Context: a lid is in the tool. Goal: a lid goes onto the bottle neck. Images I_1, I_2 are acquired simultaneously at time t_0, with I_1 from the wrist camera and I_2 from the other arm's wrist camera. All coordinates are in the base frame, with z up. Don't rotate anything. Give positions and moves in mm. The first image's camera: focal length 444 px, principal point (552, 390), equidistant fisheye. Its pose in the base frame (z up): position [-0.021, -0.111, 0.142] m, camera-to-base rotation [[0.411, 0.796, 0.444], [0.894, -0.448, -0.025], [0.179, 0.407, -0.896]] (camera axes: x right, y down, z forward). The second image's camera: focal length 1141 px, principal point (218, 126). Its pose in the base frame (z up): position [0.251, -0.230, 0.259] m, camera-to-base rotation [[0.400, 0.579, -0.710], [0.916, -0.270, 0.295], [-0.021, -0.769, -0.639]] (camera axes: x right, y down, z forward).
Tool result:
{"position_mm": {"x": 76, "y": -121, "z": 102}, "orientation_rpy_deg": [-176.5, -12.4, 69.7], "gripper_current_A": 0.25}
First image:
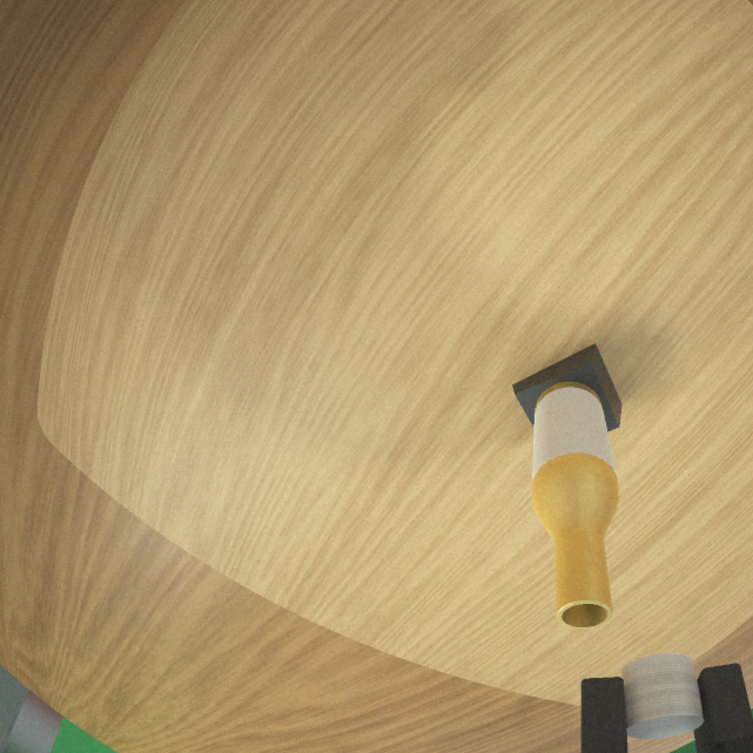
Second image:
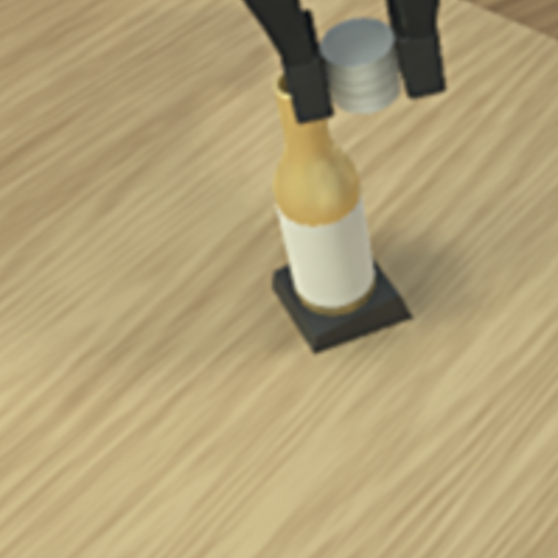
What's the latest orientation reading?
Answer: [-176.5, -12.4, 69.7]
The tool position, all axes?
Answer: {"x": 76, "y": -121, "z": 102}
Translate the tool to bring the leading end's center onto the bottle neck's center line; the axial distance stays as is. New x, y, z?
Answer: {"x": 57, "y": -130, "z": 100}
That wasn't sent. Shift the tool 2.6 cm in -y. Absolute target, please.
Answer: {"x": 76, "y": -147, "z": 102}
